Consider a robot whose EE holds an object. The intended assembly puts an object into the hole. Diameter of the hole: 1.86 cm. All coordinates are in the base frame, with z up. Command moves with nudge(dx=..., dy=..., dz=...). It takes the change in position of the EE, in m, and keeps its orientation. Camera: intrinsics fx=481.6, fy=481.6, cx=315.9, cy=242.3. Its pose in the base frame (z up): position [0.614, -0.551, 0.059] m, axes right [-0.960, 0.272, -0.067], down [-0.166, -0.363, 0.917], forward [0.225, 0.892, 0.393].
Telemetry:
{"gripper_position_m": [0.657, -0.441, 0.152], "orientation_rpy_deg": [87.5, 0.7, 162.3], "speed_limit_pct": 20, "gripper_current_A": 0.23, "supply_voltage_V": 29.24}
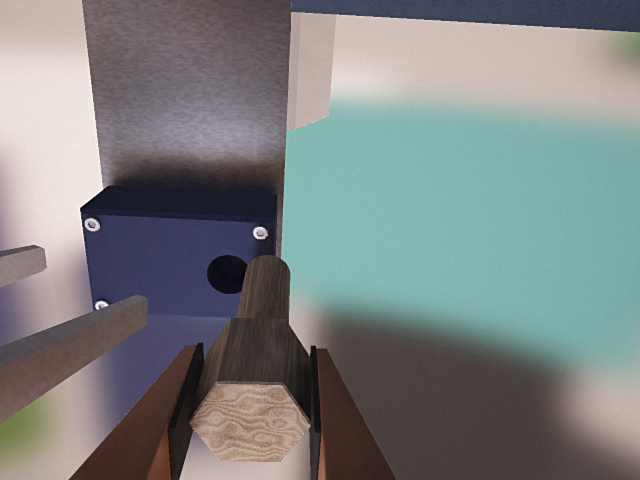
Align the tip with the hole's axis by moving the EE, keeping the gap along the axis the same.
nudge(dx=0.016, dy=-0.005, dz=0.005)
